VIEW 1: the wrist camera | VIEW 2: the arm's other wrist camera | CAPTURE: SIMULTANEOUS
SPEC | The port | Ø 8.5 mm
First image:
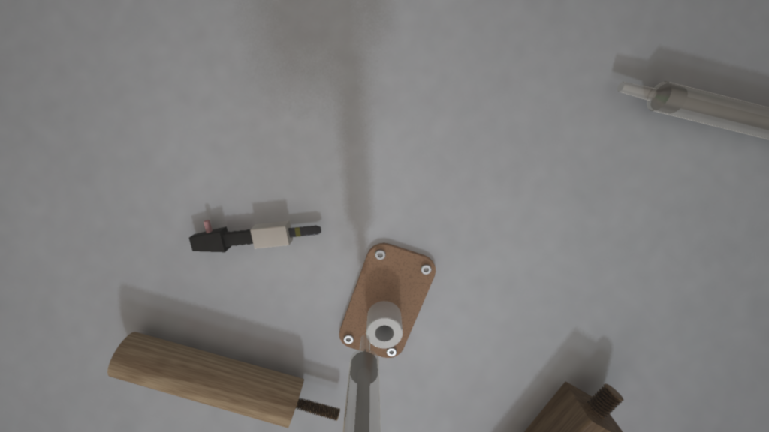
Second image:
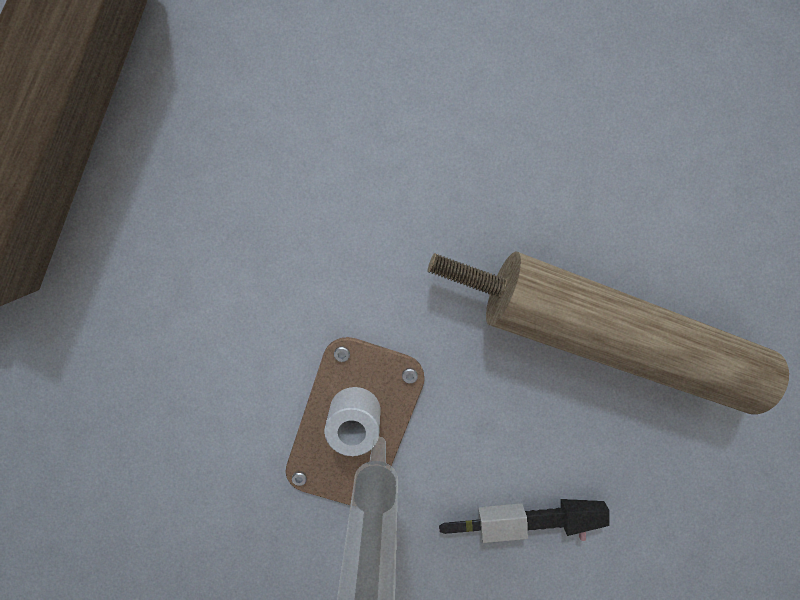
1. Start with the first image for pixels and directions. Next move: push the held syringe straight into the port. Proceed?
Not yet. Tilt the held syringe's rear end 4° away from the camera, pivoting on its tip. Move the held syringe 0.0083 m right. Then guide it straight in.
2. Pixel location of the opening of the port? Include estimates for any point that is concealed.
(384, 333)
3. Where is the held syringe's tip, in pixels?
(365, 338)
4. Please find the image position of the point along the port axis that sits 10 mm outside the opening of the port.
(384, 347)
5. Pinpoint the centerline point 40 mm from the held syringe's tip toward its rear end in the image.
(362, 406)
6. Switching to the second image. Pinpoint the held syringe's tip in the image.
(379, 442)
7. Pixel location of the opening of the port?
(351, 433)
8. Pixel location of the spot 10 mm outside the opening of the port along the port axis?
(349, 451)
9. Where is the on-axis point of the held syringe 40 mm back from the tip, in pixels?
(370, 551)
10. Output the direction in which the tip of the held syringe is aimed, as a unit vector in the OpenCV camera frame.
[0.01, -0.35, 0.94]
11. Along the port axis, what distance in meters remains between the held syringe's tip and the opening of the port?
0.0043 m
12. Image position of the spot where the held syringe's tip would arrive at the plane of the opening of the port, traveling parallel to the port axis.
(379, 434)
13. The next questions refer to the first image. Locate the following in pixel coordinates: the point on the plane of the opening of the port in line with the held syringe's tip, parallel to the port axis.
(365, 332)
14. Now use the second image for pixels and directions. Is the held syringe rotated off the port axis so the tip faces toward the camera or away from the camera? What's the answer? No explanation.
Toward
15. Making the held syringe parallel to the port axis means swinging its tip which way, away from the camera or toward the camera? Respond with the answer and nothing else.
Away
